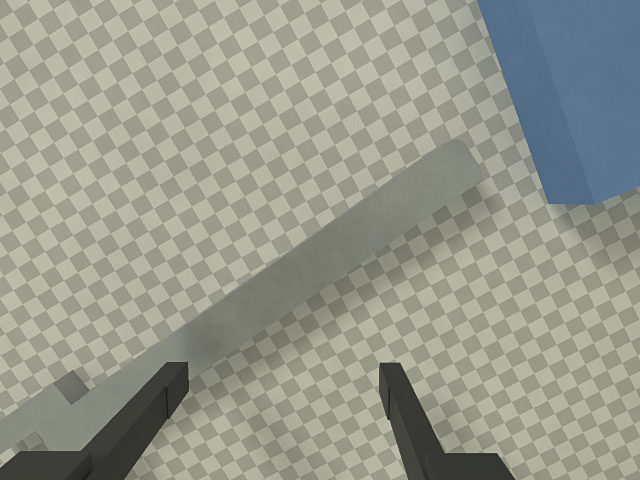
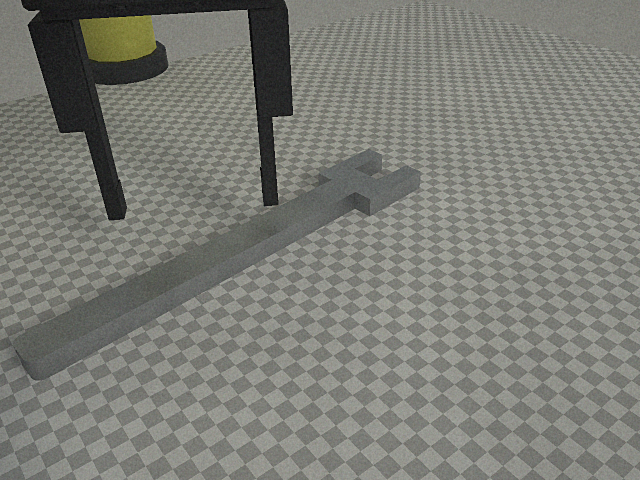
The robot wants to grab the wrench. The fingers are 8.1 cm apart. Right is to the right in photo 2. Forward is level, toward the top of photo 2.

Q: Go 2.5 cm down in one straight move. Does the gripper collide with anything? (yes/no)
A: yes
